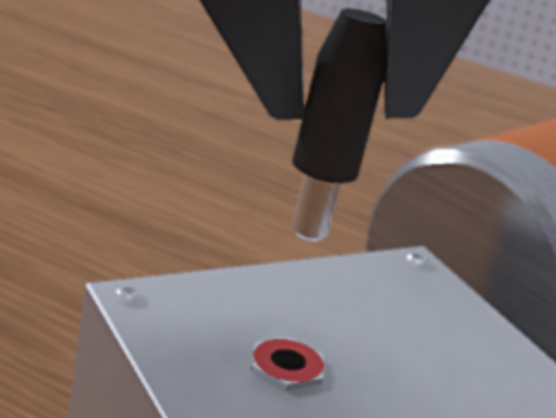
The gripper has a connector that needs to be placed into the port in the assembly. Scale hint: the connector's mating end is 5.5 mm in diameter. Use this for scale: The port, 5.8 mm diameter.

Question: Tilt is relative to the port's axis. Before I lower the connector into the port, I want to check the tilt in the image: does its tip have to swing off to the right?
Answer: Yes
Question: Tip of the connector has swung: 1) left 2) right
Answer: 1
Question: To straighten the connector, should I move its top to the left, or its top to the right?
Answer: Top to the left
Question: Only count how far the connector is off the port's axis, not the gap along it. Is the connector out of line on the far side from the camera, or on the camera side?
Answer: On the camera side, 0.9 mm.
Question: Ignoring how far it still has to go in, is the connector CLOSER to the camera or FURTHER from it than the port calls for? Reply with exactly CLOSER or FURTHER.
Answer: CLOSER
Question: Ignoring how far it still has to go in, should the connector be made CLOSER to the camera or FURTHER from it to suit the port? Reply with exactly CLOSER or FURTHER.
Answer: FURTHER
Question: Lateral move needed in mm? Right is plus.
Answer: 0.9 mm
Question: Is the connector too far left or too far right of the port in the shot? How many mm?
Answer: Left, 0.9 mm
